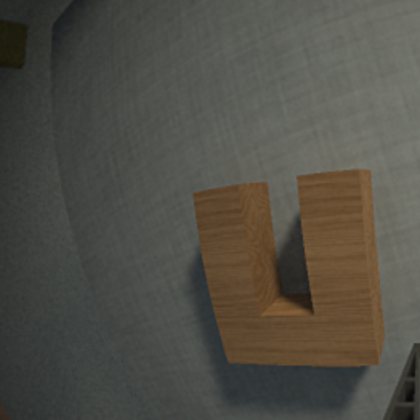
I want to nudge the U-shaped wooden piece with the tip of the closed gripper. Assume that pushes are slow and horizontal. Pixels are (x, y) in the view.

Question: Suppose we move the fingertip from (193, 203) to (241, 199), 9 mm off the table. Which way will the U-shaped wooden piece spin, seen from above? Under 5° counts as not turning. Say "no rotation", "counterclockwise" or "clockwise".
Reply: clockwise

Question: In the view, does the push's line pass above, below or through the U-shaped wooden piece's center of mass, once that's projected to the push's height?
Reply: Above it

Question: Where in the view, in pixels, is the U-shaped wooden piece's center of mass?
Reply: (292, 278)
